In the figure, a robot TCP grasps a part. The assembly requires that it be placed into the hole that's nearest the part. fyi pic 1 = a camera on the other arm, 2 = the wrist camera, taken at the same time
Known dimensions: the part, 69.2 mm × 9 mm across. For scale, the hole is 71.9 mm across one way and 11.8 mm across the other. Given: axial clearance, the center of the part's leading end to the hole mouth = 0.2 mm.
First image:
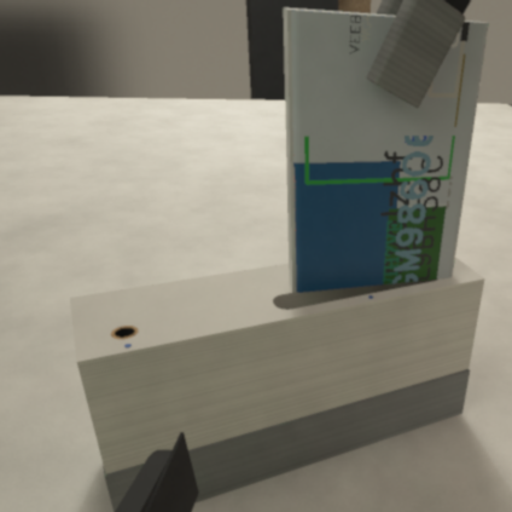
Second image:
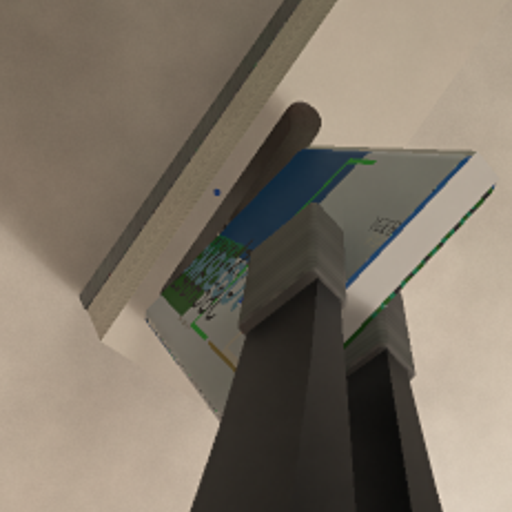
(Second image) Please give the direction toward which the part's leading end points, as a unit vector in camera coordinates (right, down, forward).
[-0.29, -0.20, 0.94]

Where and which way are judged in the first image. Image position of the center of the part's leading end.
(374, 280)

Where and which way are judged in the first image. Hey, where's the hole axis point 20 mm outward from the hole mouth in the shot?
(363, 241)

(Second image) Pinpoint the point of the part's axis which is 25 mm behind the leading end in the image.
(257, 250)

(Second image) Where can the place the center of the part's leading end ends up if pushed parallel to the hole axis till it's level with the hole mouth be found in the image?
(234, 240)

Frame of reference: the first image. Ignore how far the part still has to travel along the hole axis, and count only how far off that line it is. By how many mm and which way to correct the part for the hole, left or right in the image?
5 mm left

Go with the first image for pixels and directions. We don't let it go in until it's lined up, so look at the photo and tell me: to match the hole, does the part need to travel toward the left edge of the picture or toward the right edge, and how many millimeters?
Toward the left edge, 5 mm

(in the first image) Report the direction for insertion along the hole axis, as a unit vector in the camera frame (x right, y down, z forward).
[-0.08, 0.86, 0.50]

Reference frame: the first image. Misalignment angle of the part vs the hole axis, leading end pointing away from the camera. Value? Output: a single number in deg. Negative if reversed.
0

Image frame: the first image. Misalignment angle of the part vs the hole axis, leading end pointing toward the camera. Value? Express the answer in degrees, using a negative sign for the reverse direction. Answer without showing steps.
0

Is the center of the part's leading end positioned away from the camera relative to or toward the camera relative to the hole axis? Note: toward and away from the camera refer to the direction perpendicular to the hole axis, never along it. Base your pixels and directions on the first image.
away

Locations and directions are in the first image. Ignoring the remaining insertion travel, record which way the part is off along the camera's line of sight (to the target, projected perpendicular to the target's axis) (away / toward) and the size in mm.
Away, 7 mm

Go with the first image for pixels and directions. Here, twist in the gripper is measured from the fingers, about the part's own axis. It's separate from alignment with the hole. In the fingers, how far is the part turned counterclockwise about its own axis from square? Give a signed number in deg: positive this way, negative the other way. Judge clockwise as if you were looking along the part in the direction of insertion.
0

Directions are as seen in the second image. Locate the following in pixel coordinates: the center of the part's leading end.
(234, 240)

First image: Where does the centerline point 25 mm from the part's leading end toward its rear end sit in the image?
(378, 223)

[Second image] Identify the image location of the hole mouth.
(240, 210)

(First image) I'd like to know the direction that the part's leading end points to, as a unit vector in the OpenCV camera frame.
[-0.08, 0.86, 0.50]

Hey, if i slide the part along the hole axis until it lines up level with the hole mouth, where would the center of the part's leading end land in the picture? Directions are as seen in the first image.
(374, 280)

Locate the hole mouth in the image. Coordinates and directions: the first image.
(361, 287)

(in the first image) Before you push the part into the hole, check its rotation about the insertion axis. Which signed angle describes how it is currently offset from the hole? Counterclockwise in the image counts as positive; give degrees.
-9°

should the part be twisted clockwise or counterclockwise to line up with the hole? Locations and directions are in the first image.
counterclockwise

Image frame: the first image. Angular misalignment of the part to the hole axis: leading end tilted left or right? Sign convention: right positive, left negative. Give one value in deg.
0

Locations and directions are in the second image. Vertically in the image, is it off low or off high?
Low
